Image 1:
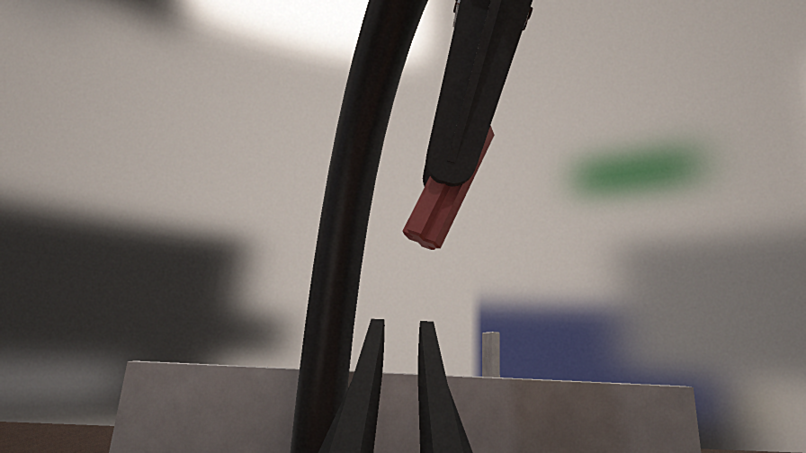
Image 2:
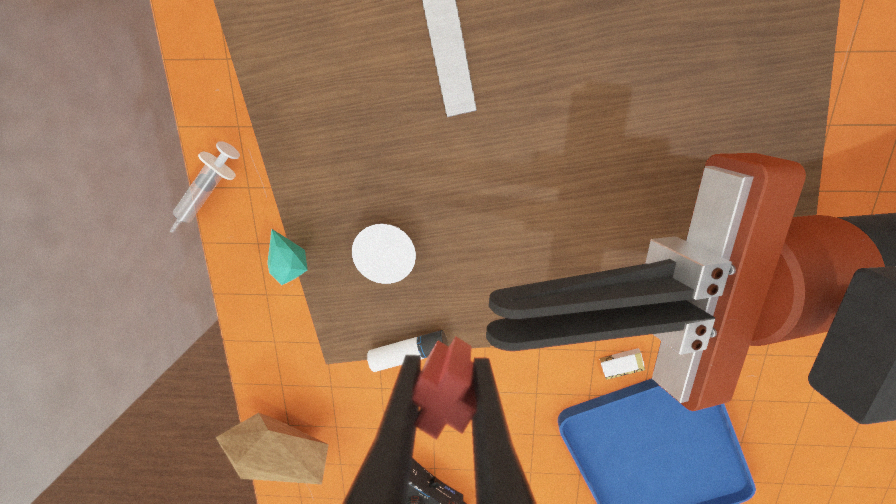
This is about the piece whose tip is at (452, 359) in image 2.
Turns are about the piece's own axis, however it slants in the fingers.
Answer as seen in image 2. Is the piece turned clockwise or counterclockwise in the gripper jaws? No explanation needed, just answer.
Clockwise
